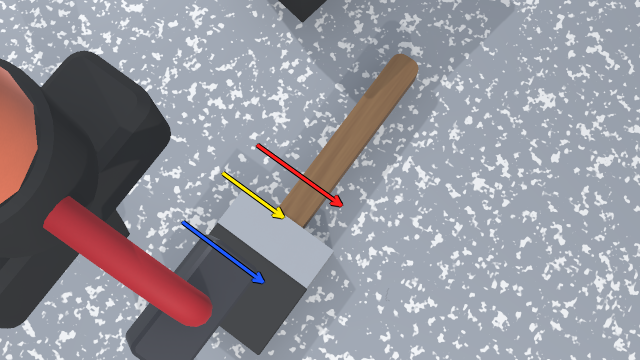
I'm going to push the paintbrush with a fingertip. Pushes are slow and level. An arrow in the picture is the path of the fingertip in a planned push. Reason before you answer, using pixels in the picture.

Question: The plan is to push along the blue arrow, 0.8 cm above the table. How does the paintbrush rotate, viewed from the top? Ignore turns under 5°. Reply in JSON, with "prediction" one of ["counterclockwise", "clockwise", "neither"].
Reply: Center of mass: (288, 221)
Path: (183, 222) to (262, 281)
Looking along the push, its line passes 3.6 cm right of the center of mass.
Pushing on the right turns it counterclockwise.
Answer: {"prediction": "counterclockwise"}
